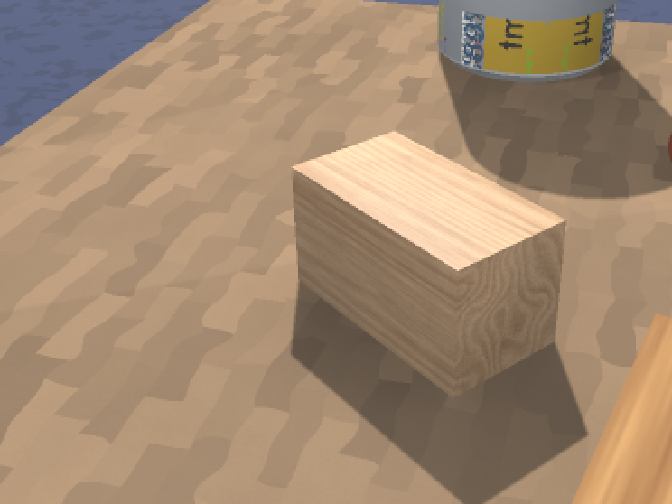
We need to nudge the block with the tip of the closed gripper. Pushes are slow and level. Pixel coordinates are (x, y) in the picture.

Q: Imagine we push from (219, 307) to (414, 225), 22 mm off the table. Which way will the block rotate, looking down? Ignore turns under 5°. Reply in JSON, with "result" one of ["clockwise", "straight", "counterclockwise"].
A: {"result": "clockwise"}
